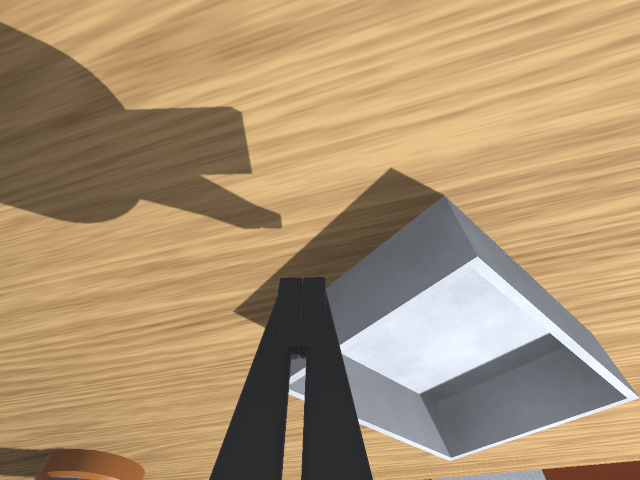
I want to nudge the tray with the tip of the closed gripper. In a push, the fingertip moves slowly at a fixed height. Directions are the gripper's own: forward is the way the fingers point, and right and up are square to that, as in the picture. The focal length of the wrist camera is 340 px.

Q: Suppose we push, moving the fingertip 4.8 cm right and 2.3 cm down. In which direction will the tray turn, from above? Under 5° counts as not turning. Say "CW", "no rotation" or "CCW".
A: CW
